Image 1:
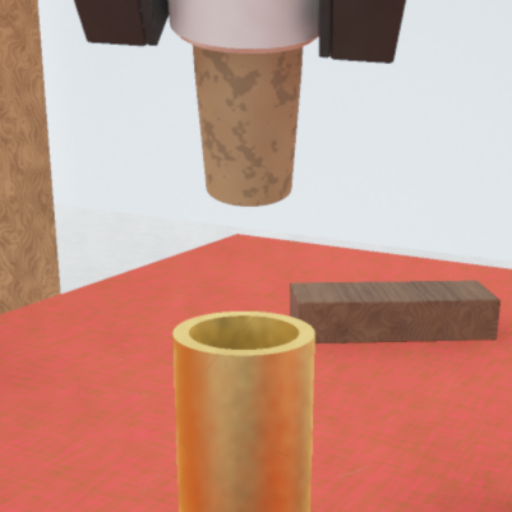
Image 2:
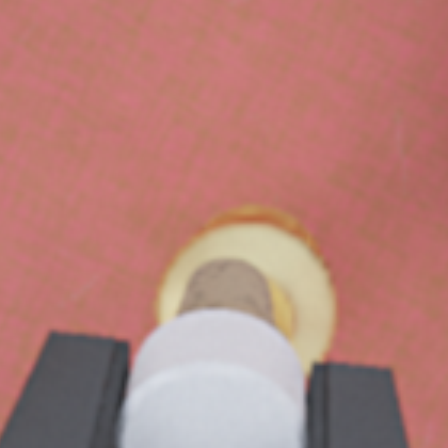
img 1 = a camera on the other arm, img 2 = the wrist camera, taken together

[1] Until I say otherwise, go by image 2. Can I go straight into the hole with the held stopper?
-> Not yet. Swing the held stopper's back end 16.8° toward the top of the picture, pivoting on its leading end. Move the held stopper 17 mm toward the bottom of the picture. Then slide it straight in.
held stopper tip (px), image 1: (249, 187)
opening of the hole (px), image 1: (244, 331)
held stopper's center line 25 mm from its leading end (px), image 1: (248, 33)
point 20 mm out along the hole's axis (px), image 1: (243, 203)
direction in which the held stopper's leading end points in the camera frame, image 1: [-0.03, 0.80, 0.60]
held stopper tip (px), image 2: (228, 296)
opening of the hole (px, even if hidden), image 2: (234, 364)
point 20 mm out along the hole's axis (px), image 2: (228, 395)
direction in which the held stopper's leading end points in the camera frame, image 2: [0.02, -0.44, 0.90]
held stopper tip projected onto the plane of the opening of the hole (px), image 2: (234, 277)
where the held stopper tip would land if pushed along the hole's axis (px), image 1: (249, 302)
